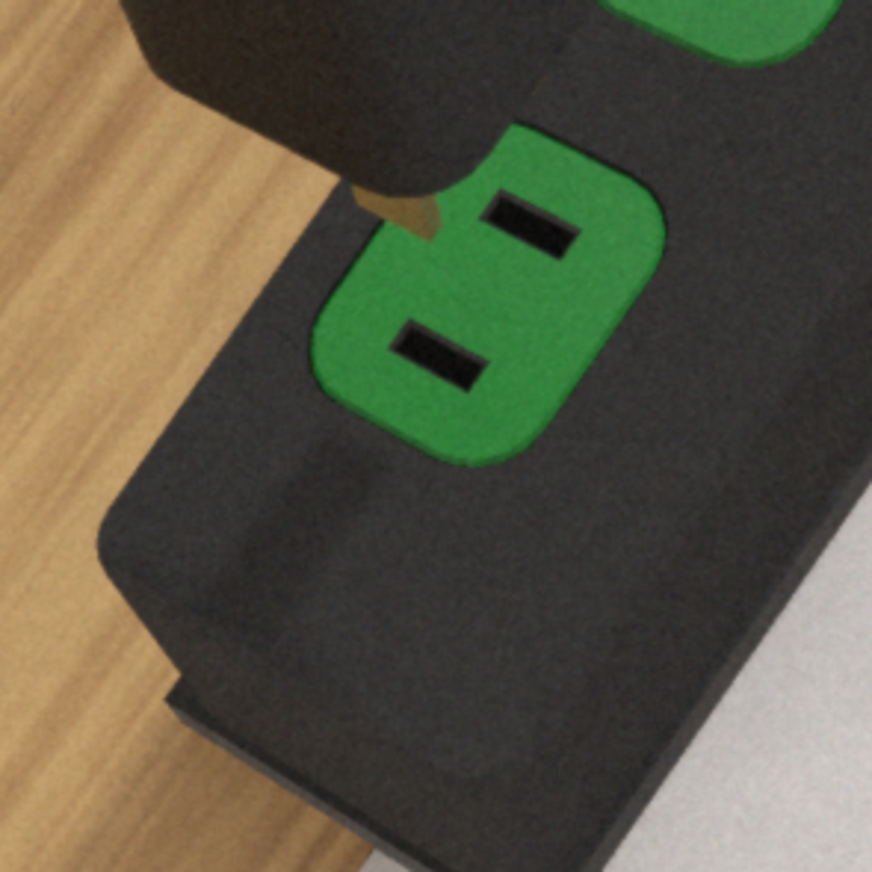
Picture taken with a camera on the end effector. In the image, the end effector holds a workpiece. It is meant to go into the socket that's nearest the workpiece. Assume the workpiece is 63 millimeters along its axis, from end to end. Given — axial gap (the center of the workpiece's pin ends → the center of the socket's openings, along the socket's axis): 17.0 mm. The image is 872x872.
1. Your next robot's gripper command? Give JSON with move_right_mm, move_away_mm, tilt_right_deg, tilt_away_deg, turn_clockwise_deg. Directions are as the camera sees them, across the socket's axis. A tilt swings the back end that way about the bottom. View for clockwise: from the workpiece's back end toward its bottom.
{"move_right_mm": 0.0, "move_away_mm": 0.0, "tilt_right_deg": 0, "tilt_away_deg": 0, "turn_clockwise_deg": 0}
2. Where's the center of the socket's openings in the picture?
[484, 289]
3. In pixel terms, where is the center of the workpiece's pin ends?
[452, 143]
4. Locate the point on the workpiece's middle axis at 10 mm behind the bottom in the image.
[430, 38]
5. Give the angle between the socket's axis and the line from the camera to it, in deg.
34.2
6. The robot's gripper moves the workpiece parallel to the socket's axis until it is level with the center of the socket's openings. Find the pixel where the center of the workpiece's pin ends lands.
[484, 290]
